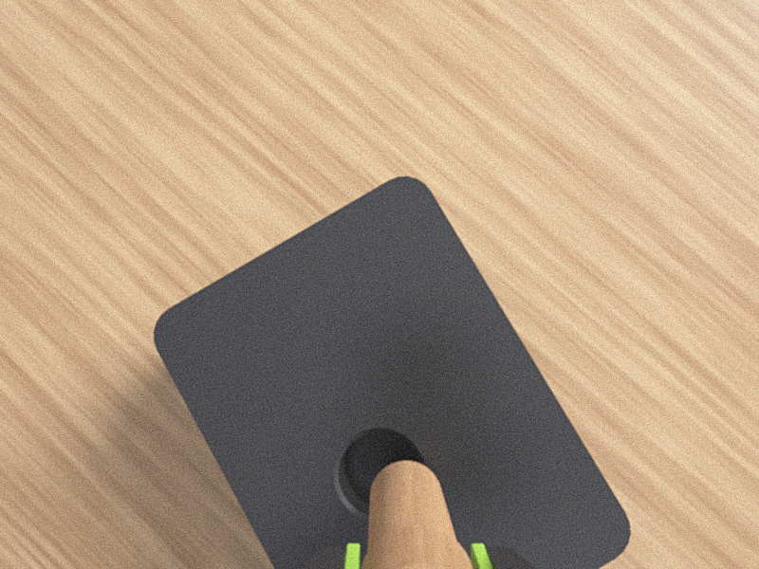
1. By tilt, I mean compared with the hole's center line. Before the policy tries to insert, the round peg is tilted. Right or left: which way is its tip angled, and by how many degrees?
Left, 3 degrees

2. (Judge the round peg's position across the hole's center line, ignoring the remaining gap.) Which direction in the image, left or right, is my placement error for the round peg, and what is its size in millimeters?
Right, 6.2 mm

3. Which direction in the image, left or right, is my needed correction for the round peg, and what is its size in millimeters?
Left, 6.2 mm

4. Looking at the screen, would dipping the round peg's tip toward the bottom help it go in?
Yes

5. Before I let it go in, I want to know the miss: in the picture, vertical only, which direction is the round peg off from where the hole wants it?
Down

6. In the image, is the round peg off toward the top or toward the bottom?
Bottom
